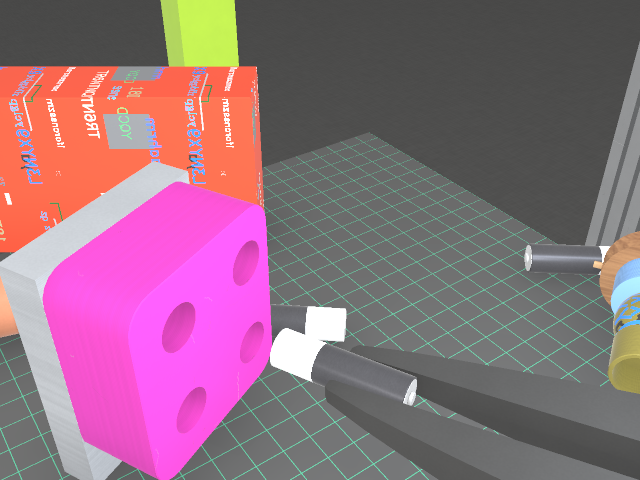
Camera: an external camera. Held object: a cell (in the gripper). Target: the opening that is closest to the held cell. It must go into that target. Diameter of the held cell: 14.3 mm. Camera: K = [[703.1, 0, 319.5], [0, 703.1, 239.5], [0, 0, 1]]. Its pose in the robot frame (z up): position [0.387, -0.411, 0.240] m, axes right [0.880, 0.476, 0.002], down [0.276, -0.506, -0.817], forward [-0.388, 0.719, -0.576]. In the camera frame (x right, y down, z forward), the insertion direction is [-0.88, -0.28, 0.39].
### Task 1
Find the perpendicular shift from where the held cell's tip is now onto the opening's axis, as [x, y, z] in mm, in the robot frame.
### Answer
[0.0, -3.6, 0.9]

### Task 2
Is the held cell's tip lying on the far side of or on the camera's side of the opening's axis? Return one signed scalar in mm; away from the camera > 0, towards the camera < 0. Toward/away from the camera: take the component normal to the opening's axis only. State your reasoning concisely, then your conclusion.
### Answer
Tip at (279, 346), opening at (252, 342)
Gap along the axis ≈ 9.2 mm
Pushed straight in, it lands at (257, 338)
Its miss has a component of 3.6 px away from the camera
Scale that way ≈ 1.18 px/mm
Offset = 3.6 / 1.18 = 3.1 mm
So: 3.1

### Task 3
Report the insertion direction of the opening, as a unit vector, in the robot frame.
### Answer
[-1.00, 0.00, 0.00]
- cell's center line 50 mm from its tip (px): (409, 397)
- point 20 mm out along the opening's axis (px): (300, 361)
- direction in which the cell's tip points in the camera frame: [-0.88, -0.28, 0.38]
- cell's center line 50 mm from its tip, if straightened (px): (409, 397)
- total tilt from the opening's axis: 0°
